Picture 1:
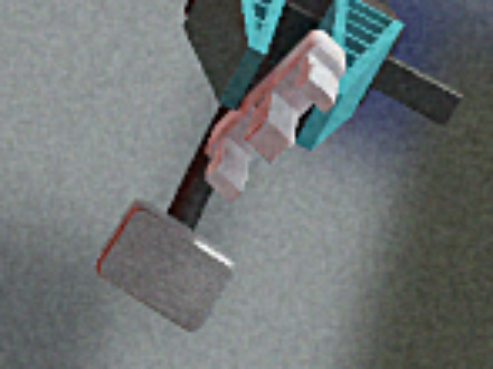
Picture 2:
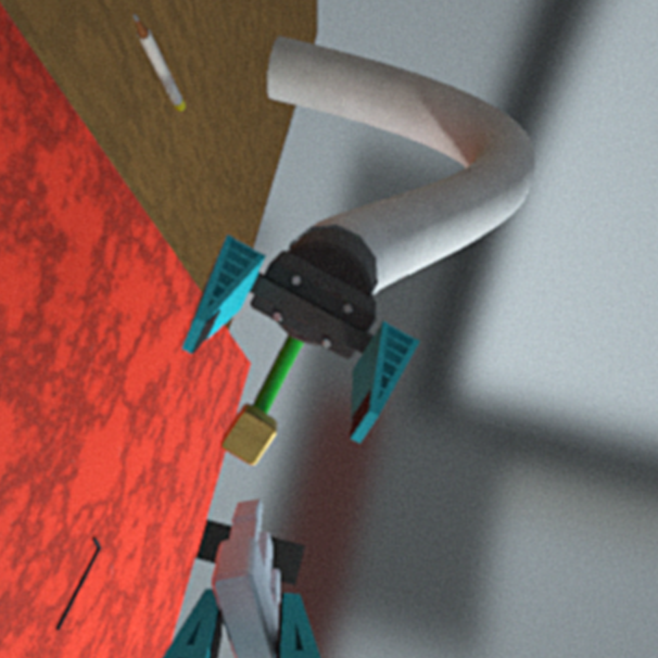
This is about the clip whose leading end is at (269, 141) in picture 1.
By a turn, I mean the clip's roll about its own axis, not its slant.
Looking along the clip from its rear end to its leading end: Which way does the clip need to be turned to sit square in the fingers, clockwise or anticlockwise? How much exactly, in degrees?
16° clockwise
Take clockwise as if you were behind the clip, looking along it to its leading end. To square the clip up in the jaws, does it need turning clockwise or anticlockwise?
Clockwise
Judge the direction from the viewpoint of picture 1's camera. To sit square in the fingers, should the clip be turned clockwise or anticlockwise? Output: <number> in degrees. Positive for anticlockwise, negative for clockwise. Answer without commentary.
16
